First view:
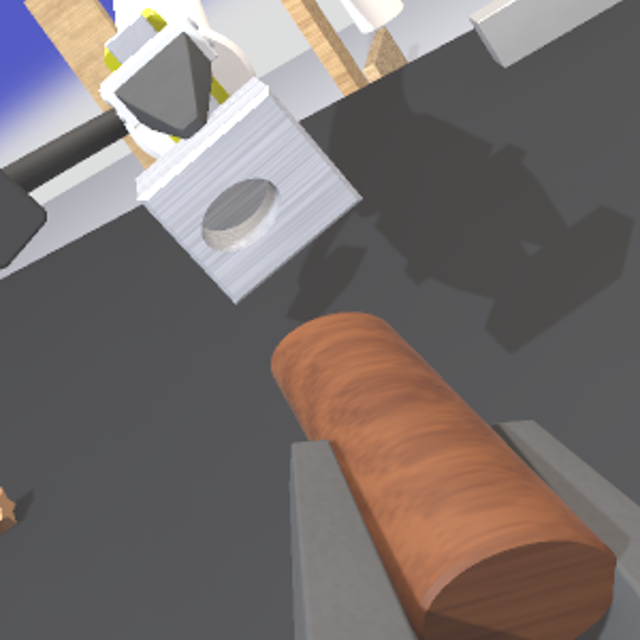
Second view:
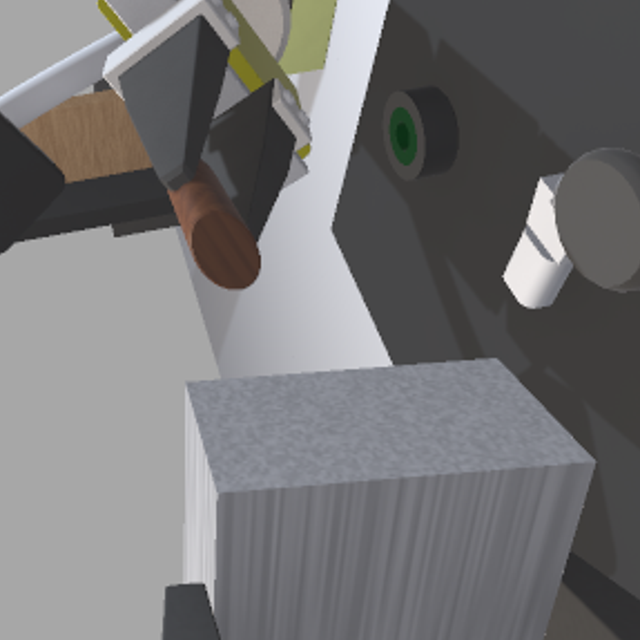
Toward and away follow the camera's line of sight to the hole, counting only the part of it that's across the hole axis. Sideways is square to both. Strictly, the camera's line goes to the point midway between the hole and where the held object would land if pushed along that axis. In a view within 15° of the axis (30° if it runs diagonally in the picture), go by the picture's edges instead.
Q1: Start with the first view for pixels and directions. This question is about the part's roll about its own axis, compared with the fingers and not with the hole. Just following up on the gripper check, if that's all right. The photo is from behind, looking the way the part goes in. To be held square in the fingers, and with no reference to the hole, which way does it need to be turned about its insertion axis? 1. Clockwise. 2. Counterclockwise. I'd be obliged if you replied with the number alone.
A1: 1

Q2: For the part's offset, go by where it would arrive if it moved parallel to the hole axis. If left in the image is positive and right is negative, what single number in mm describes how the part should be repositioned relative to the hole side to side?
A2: +2.5 mm

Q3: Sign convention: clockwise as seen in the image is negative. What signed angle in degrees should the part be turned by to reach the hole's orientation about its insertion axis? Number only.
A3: 32

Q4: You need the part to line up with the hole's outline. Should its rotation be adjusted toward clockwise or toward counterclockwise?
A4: It should be adjusted toward counterclockwise.

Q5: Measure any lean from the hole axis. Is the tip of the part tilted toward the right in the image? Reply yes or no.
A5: no

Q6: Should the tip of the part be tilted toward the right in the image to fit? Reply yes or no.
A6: yes

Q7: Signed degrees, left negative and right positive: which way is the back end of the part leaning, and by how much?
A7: +4°
